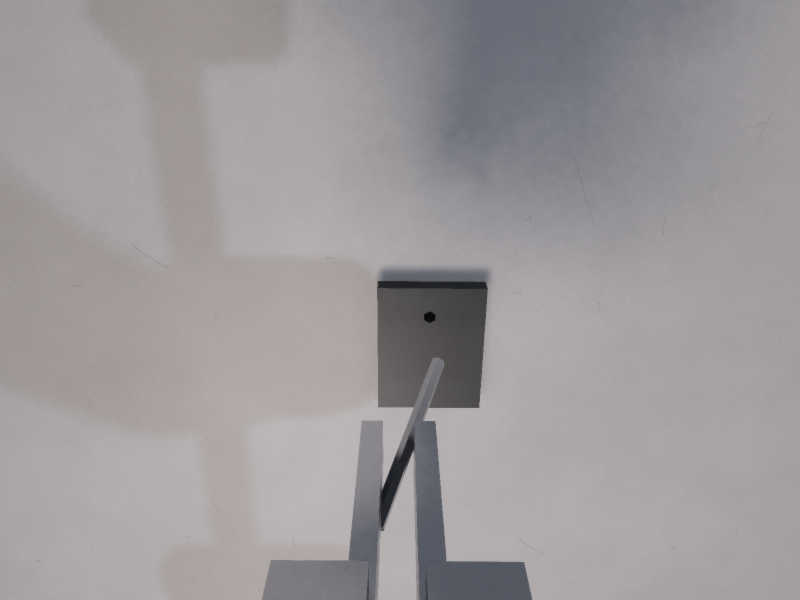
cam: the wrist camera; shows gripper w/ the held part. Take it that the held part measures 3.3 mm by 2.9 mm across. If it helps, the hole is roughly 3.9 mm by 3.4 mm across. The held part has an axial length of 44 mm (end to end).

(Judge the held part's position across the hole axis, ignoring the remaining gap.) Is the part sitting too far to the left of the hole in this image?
No
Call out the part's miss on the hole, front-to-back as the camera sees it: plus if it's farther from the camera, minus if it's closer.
-5.4 mm
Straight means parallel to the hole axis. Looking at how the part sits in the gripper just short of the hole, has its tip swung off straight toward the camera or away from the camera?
Its tip has swung 17° toward the camera.
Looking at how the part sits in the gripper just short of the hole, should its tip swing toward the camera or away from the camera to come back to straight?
Its tip should swing 17° away from the camera.
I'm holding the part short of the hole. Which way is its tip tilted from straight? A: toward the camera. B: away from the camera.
A
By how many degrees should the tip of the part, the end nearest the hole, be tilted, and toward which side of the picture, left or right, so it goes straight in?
20° to the left
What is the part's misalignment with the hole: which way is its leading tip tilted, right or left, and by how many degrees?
Right, 20 degrees
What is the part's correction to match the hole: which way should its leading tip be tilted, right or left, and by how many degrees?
Left, 20 degrees
